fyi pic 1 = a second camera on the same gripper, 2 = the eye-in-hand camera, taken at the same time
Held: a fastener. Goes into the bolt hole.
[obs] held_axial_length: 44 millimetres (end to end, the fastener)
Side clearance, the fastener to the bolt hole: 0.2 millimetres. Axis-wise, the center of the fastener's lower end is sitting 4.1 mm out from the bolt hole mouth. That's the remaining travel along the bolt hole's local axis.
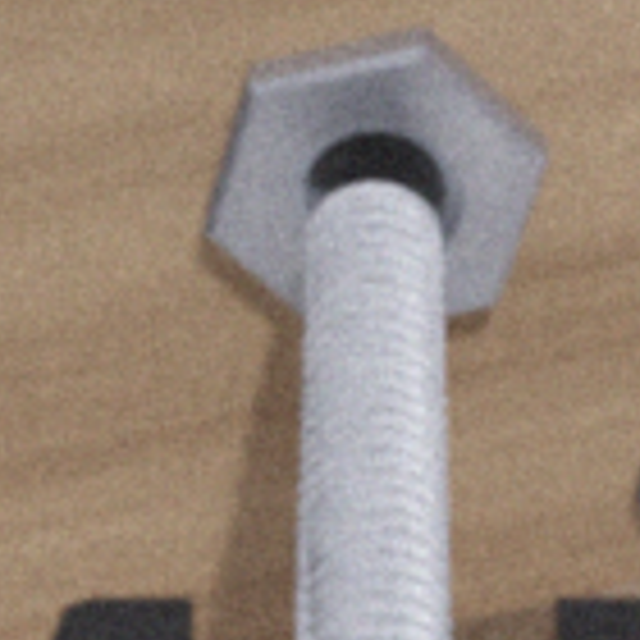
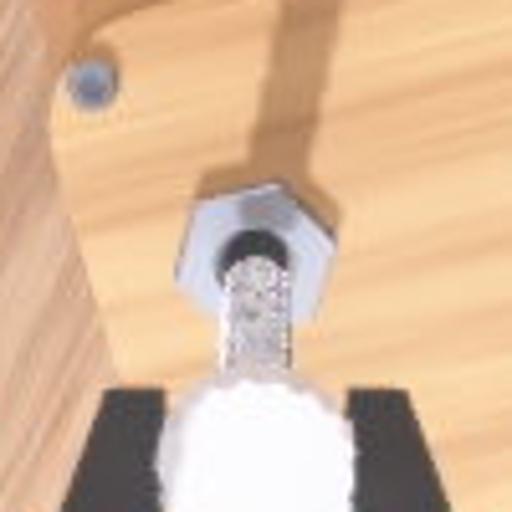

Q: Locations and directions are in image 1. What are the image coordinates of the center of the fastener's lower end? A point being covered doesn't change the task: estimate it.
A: [373, 236]
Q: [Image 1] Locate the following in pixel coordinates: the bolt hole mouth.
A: [374, 201]
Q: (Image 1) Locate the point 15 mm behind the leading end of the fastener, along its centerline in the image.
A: [373, 440]
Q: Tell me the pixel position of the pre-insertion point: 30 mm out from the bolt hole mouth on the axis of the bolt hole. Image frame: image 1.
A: [366, 602]
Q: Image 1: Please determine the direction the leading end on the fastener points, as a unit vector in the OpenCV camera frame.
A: [0.00, -0.62, 0.79]
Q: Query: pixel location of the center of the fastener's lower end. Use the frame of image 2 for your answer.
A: [256, 286]
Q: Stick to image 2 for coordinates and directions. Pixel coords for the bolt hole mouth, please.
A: [255, 263]
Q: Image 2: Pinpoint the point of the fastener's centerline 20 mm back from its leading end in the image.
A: [256, 360]
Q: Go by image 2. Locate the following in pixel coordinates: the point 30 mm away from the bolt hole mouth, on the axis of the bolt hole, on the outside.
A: [260, 388]
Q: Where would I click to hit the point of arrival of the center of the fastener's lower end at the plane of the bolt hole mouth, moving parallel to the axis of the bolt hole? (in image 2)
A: [255, 271]
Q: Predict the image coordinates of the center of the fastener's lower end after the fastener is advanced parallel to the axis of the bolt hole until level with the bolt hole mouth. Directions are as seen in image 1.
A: [374, 187]
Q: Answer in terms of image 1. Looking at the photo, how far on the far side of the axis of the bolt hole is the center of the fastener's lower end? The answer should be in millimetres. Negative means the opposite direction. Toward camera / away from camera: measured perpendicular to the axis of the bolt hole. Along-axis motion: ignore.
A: -1
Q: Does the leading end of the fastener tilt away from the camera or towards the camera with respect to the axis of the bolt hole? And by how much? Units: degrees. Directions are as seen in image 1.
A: 2.2° towards
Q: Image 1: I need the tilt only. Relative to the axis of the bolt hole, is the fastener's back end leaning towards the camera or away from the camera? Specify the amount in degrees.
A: 2.2° away
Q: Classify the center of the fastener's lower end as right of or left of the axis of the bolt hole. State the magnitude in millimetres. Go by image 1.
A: 0 mm
